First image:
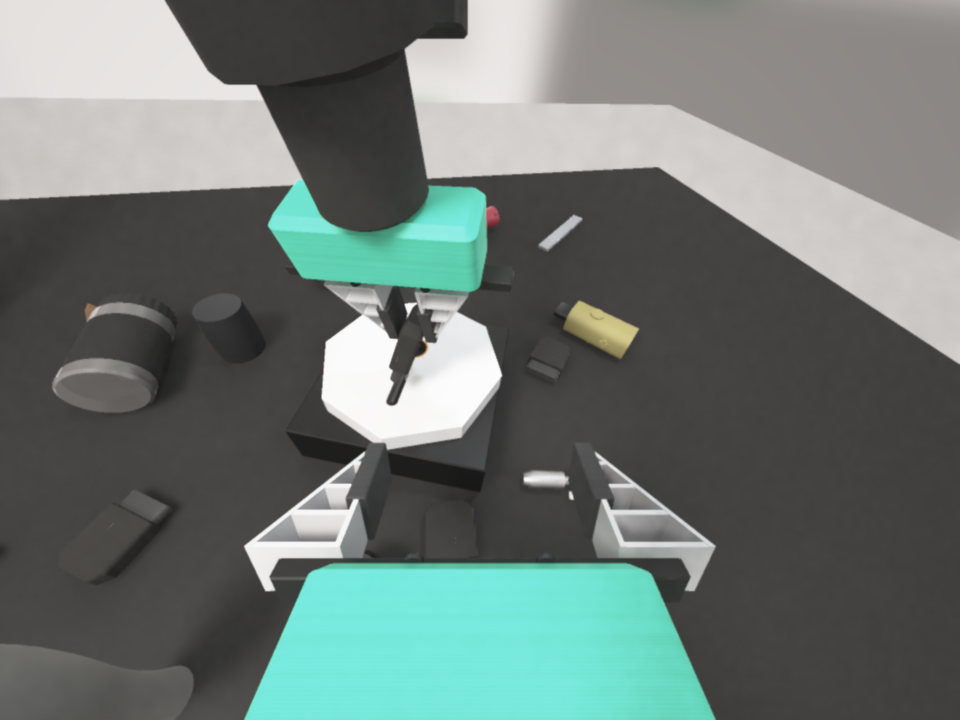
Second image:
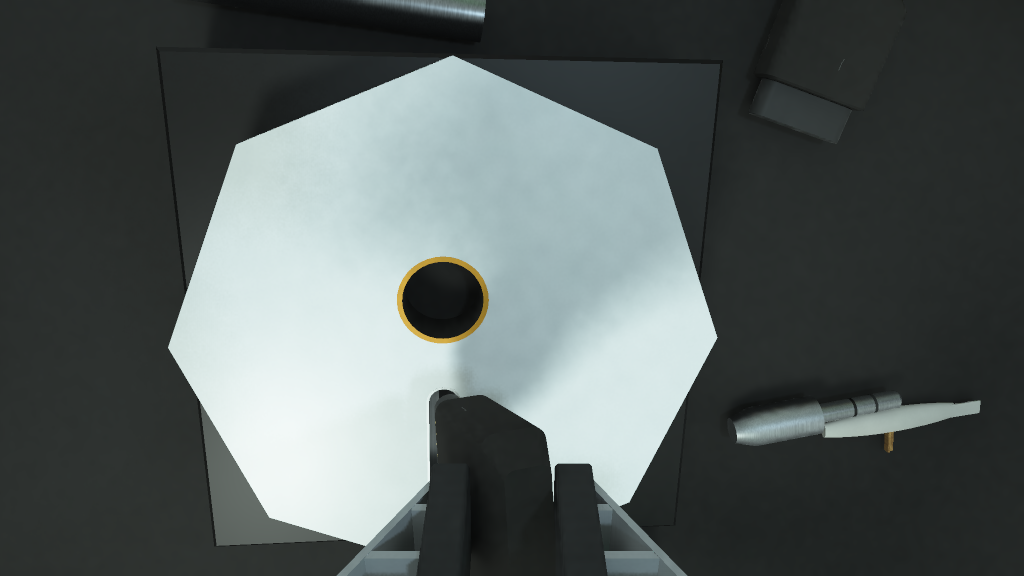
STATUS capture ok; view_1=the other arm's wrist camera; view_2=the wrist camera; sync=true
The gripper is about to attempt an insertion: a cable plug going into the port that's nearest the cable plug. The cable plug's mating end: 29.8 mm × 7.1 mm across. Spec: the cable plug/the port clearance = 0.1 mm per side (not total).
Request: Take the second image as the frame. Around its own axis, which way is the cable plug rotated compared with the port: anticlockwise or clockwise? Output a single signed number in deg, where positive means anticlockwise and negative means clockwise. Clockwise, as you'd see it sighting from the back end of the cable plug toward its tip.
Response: 1
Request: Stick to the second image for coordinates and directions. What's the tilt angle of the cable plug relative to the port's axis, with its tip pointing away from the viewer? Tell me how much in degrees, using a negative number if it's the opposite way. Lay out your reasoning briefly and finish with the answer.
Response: Tip at (452, 456)
30 mm back along its center line: (499, 500)
If it were straight, that would be at (456, 537)
The difference has a component of 27.0 px toward the viewer
At about 4.43 px/mm, that's 27.0 / 4.43 = 6.1 mm
Its back end leans asin(6.1 / 30) = 12° that way, so its tip points away from the viewer
=> 12
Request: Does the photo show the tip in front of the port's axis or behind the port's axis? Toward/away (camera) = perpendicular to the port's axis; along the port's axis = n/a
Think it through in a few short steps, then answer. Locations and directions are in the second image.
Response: The second image: tip at (452, 456), port at (444, 443)
The first image: tip at (400, 368), port at (397, 387)
Let g be the gap along the axis, d the offset away from the second image's camera, and s the offset to the right in the second image
s ≈ 1.8 mm
In the second image it looks 3.2 mm out along the axis: 0.49 g + 0.87 d - 0.01 s = 3.2
In the first image it looks 12.3 mm out along the axis: 0.59 g - 0.74 d - 0.33 s = 12.3
Solving: g = 15.5 mm, d = -5.0 mm
=> in front
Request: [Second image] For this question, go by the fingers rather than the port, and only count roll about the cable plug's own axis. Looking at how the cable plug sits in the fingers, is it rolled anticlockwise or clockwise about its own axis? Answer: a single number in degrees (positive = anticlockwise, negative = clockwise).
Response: 3
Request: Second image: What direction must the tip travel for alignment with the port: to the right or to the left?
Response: left
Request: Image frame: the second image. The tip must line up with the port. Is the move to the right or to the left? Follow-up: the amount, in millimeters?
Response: 1.8 mm left
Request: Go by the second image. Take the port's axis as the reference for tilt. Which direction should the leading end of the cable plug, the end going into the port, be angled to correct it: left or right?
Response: right
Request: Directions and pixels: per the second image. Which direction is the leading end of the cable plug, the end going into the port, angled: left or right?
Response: left
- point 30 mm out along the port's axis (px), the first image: (393, 359)
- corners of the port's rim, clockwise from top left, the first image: (399, 369), (409, 371), (395, 406), (384, 404)
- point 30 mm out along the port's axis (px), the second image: (446, 512)
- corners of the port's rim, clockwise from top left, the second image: (428, 390), (458, 389), (458, 493), (430, 494)
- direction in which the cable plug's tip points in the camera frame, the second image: [-0.38, -0.07, 0.92]
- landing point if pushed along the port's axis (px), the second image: (450, 425)
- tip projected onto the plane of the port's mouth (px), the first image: (402, 382)
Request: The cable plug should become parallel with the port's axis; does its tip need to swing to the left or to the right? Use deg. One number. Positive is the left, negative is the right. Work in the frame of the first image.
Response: -20
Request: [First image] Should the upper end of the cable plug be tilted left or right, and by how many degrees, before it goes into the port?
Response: Left, 20 degrees
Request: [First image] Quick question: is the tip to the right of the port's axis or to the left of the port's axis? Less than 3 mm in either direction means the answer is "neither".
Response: right
